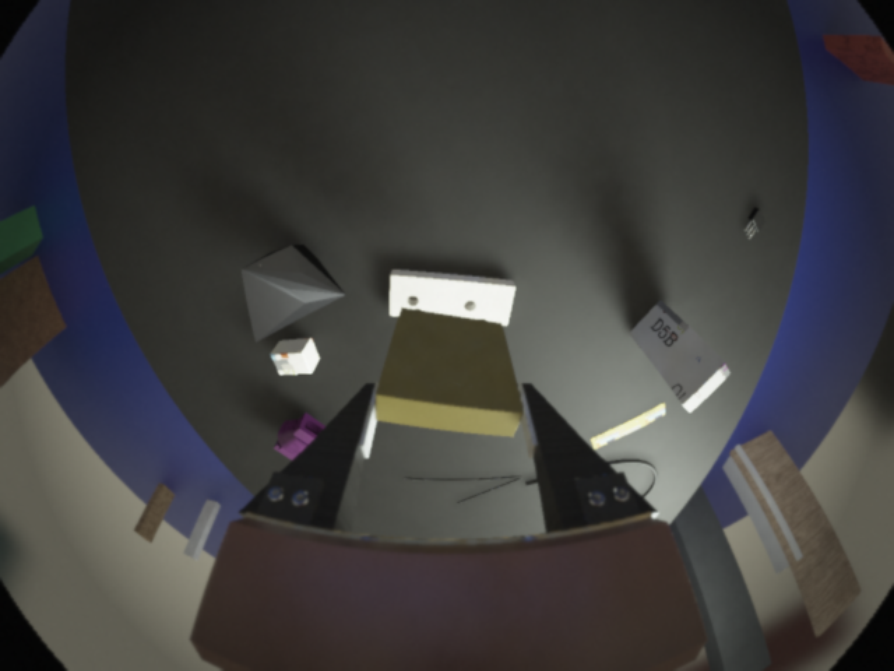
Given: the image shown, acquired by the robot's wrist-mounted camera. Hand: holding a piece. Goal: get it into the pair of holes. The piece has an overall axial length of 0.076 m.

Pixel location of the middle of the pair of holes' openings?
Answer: [441, 303]

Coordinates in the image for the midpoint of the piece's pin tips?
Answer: [450, 318]

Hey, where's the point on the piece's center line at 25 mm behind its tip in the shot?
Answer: [449, 342]

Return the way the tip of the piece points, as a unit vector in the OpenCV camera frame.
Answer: [0.01, -0.49, 0.87]

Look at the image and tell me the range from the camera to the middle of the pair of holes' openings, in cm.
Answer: 20.7 cm

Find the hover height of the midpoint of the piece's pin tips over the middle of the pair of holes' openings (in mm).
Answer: 25.7 mm

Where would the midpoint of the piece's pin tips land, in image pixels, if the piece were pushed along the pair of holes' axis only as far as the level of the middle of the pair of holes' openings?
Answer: [449, 298]

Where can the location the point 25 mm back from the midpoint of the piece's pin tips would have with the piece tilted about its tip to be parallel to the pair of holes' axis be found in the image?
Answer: [450, 343]

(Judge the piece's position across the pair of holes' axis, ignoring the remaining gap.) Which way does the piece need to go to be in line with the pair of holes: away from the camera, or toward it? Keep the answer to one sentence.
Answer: It needs to go away from the camera.

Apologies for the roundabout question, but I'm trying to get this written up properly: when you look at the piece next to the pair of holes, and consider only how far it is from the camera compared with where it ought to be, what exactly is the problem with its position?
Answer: It's too close to the camera

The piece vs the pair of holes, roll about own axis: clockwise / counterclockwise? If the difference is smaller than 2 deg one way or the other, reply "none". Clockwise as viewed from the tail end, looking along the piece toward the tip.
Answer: Clockwise

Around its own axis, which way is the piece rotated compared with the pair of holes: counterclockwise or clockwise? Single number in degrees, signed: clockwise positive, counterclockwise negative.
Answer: 4.0

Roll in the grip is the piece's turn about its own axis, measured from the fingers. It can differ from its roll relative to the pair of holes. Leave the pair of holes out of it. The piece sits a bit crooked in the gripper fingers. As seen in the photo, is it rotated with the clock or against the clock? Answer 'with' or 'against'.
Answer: with

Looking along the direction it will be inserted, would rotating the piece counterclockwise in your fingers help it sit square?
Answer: Yes

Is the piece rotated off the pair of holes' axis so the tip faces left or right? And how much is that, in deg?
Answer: Right, 0.7 deg

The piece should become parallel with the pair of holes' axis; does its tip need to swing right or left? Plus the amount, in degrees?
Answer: Left, 0.7 deg

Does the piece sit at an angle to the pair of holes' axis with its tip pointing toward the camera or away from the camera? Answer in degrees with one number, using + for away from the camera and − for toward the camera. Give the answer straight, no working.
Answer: 0.4
